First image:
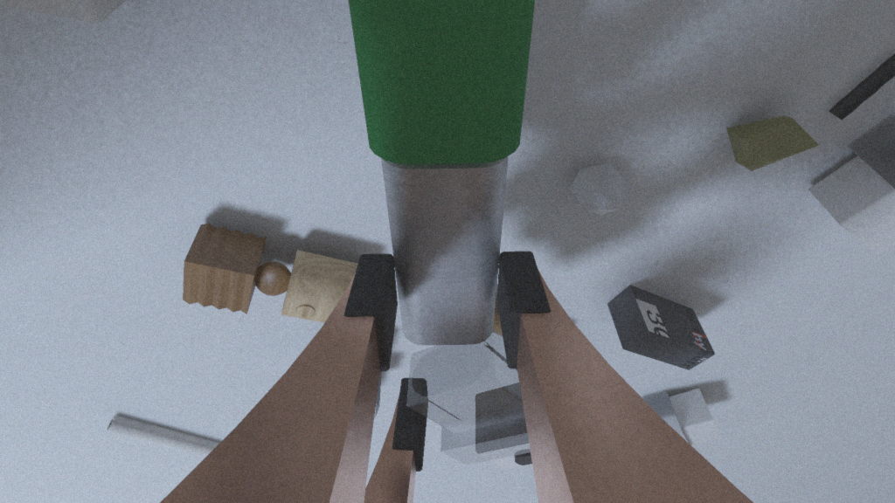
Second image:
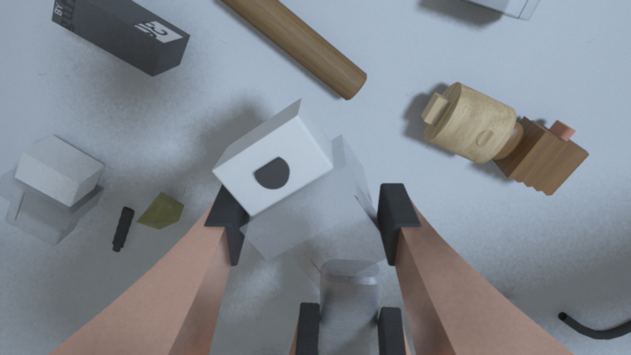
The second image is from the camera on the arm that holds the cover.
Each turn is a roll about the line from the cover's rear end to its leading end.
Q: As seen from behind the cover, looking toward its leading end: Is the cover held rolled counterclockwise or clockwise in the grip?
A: Clockwise
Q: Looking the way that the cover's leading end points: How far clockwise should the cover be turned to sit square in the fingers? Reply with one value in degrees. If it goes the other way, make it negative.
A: -2
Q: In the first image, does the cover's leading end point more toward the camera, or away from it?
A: Toward
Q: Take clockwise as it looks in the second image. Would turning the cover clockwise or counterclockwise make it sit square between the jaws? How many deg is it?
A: Counterclockwise, 2°
